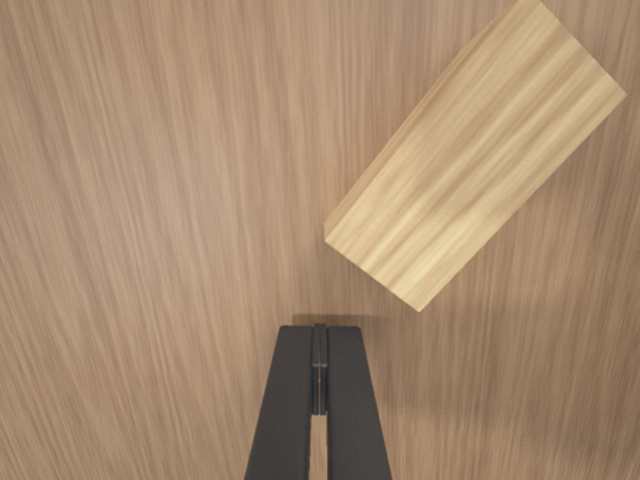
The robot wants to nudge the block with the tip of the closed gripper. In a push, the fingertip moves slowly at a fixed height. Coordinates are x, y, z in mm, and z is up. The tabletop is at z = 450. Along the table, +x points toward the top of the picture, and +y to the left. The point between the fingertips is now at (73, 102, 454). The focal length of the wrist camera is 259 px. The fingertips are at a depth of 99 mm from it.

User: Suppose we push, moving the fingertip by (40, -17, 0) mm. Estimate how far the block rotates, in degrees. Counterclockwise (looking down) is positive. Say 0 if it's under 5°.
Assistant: 0

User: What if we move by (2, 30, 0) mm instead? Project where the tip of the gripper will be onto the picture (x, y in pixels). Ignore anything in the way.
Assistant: (239, 340)
